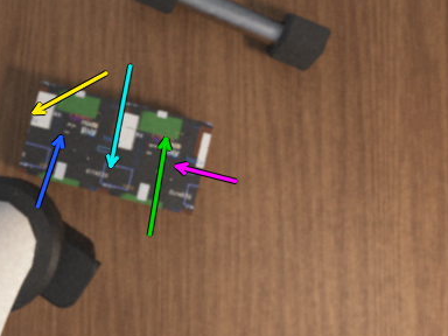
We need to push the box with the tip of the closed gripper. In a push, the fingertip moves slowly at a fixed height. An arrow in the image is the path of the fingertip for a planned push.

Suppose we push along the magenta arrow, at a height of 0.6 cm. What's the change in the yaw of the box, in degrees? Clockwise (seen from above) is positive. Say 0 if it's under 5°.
0

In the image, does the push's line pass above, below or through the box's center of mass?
Through it

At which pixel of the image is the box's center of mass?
(114, 149)

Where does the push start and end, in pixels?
From (235, 181) to (176, 166)
